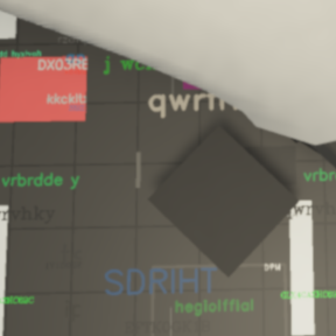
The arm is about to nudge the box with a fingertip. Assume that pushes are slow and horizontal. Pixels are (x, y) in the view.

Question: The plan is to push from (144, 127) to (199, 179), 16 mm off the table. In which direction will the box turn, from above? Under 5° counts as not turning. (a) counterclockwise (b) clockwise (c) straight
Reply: c
